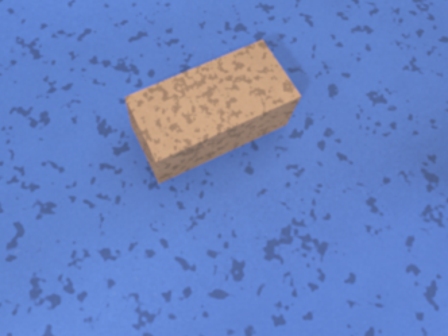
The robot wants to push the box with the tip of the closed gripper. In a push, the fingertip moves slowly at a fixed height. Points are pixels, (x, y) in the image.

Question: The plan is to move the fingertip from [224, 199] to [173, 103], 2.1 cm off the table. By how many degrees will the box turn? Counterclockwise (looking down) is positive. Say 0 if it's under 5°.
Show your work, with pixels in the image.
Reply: In the image, it goes mostly up.
The center of mass is at [210, 111].
The push's line passes left of the center of mass.
Pushing up, left of the center of mass, turns it clockwise.
Answer: -43
